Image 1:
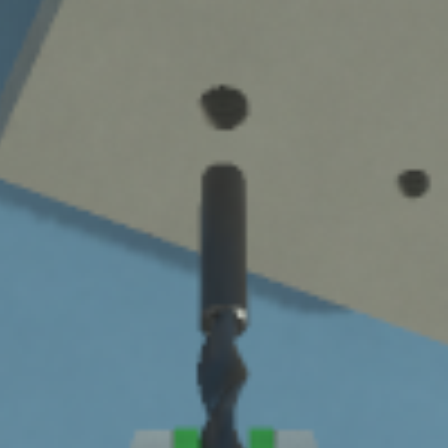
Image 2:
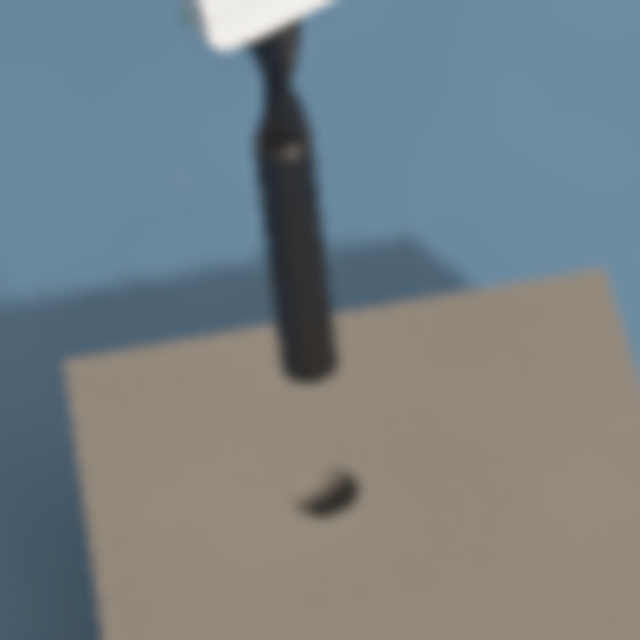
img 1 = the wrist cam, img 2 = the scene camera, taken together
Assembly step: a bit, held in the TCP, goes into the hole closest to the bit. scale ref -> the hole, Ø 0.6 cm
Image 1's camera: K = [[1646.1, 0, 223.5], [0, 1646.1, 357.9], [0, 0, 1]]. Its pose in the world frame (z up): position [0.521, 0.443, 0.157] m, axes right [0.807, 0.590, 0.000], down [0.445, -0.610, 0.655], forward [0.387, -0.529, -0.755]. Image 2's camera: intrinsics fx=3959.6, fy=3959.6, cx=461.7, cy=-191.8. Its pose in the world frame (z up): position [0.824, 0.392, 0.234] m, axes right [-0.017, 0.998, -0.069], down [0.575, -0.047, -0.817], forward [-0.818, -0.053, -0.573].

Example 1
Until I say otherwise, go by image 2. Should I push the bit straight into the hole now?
Yes. It's lined up and straight, so push it straight in.
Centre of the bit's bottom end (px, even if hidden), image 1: (223, 178)
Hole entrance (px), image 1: (223, 108)
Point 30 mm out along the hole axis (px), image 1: (223, 267)
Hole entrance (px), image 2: (325, 492)
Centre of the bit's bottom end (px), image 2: (310, 368)
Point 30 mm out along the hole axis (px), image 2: (292, 225)
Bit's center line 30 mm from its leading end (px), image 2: (276, 87)
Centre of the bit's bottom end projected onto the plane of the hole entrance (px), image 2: (325, 491)
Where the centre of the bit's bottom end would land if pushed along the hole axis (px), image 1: (223, 108)
